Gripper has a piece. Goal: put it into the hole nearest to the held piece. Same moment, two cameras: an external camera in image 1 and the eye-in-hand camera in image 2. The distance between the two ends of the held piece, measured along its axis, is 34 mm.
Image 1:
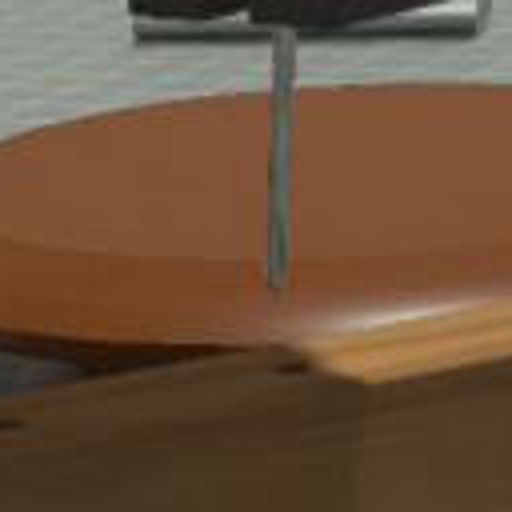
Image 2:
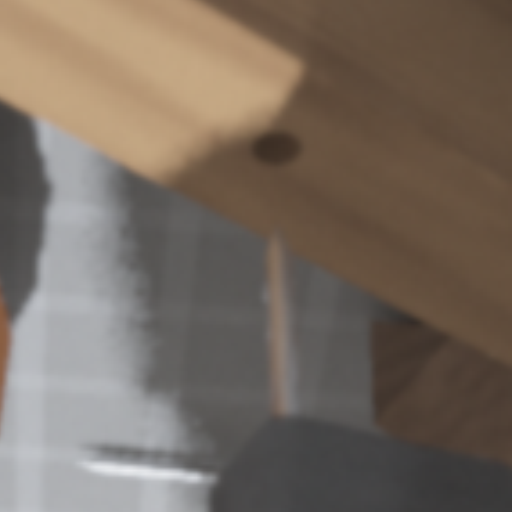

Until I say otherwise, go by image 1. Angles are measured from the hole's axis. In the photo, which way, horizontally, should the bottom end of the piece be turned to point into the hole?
Right

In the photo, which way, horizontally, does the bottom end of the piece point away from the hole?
Left

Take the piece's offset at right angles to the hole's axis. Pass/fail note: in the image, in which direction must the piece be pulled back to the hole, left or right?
Right

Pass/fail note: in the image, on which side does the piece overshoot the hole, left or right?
Left

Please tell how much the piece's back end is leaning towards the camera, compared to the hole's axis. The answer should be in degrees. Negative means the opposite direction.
4

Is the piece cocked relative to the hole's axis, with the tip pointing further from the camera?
Yes
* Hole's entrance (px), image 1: (291,369)
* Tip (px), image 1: (274,303)
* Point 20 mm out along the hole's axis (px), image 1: (285,151)
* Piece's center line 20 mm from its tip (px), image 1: (283,84)
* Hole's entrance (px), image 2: (276,148)
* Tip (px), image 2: (276,227)
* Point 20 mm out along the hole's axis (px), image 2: (277,378)
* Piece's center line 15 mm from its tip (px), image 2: (286,392)
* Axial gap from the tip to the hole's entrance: 6 mm
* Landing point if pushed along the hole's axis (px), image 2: (276,161)
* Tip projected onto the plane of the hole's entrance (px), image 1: (276,368)
